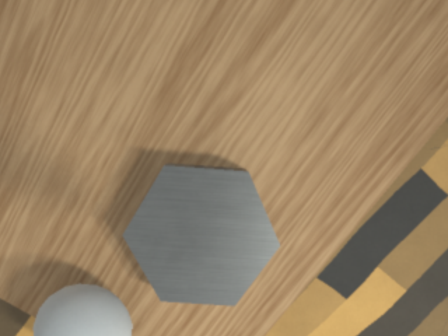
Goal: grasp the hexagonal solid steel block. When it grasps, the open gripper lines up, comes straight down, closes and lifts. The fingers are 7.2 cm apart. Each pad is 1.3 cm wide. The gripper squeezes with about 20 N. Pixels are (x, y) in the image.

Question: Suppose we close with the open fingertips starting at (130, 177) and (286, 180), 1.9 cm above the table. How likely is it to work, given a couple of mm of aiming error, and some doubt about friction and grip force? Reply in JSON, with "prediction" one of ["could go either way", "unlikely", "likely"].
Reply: {"prediction": "could go either way"}
